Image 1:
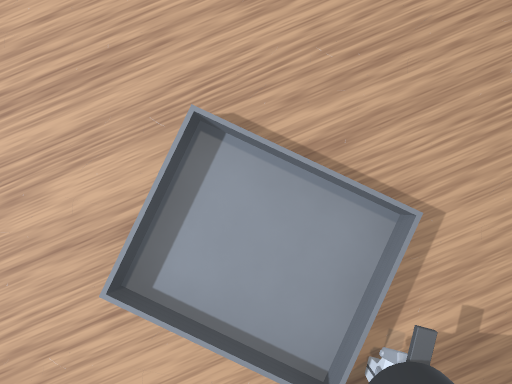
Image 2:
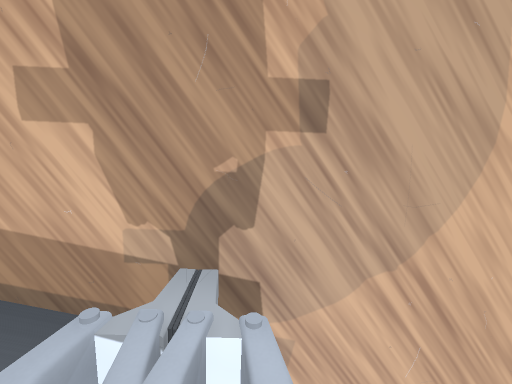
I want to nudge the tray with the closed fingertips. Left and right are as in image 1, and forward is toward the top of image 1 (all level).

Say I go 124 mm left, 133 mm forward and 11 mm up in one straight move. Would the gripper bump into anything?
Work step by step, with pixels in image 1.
Path of the gripper's tip: (375, 367) to (225, 207)
Height above the table: 7 mm to 17 mm
After 16 mm, a finger hits the tray at (366, 334).
Answer: Yes
